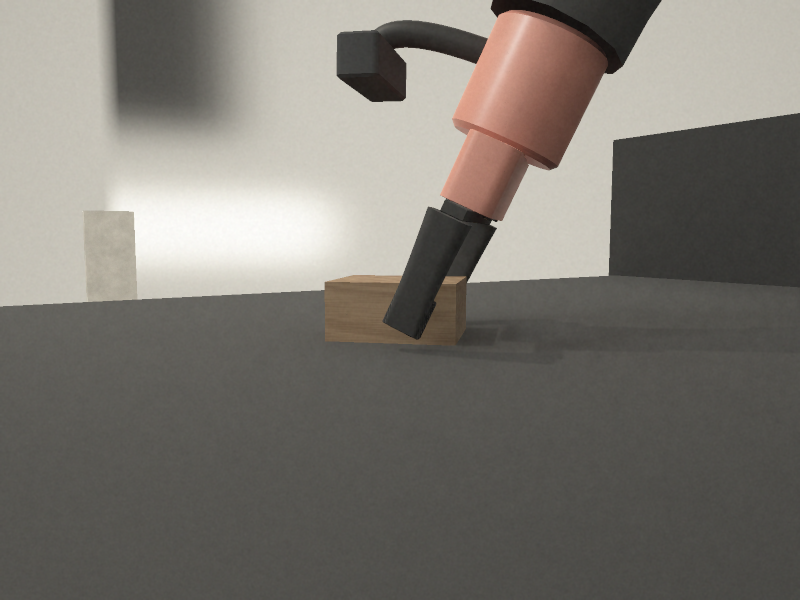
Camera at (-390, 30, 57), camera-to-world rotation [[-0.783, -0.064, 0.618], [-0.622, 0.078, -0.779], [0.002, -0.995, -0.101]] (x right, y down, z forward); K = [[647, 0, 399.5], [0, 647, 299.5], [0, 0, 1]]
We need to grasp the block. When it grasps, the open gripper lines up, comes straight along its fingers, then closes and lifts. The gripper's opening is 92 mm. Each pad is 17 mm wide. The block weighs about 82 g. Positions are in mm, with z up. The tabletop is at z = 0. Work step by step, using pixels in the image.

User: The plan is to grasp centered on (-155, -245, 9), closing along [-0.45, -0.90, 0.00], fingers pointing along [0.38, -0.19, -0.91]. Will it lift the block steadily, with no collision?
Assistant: Open fingertips: (297, 326) and (447, 317)
Their height above the table: 9 mm
Way in: a finger hits the block at (462, 279).
Answer: No.
